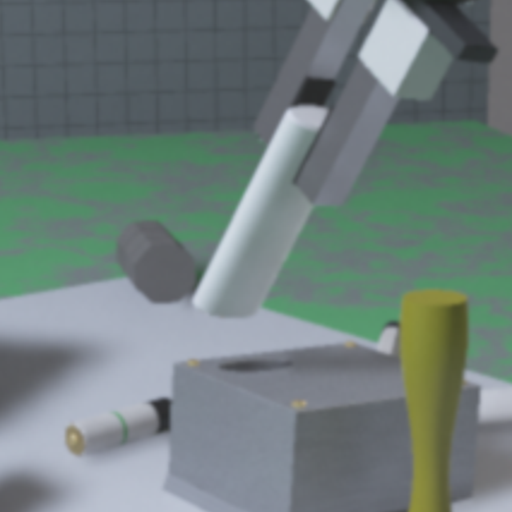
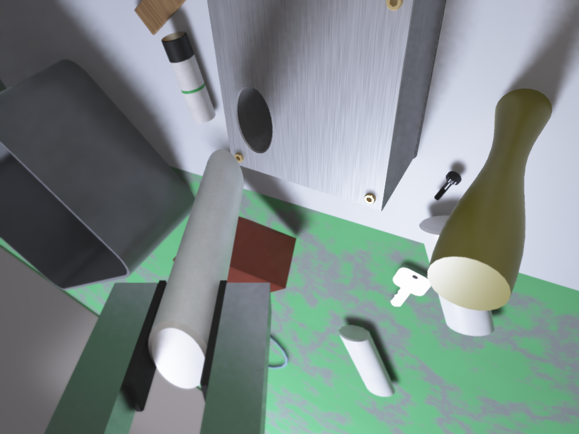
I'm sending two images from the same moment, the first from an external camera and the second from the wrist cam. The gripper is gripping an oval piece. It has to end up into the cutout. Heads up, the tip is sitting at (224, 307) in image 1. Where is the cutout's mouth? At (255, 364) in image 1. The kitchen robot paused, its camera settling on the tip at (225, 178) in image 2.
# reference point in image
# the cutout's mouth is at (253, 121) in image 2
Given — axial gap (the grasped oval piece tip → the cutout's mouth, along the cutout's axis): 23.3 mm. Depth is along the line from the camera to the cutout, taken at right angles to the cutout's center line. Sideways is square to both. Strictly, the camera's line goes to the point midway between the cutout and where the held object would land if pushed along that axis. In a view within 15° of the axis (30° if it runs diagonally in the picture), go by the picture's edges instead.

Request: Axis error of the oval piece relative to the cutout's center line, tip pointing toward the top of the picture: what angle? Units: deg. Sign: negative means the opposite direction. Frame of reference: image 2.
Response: +16.7
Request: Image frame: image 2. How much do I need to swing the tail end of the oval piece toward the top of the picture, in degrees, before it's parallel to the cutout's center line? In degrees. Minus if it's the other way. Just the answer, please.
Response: +16.7
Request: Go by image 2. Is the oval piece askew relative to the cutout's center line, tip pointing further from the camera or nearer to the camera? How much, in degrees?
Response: further, 24.7°
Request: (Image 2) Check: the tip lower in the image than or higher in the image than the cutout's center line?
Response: lower
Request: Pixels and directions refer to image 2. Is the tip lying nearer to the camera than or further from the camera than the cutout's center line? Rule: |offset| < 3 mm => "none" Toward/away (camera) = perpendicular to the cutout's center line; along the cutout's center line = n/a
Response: further
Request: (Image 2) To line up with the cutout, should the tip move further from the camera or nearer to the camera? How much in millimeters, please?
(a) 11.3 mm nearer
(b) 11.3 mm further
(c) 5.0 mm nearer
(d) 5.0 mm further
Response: a
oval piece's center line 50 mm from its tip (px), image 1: (279, 200)
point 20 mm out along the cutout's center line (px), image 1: (258, 313)
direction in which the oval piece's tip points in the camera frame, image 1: [-0.41, 0.75, 0.52]
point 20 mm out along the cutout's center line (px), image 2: (226, 144)
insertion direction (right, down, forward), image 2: [0.49, -0.60, 0.64]
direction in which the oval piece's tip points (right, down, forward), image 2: [0.01, -0.61, 0.80]
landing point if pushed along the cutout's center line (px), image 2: (255, 150)
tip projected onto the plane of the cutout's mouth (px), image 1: (221, 368)
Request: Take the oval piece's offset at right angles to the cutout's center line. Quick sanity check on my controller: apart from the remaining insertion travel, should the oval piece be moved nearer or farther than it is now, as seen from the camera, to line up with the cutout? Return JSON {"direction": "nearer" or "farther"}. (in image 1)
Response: {"direction": "farther"}
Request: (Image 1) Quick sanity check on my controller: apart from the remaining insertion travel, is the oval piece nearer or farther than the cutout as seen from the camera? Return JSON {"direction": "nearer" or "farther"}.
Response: {"direction": "nearer"}
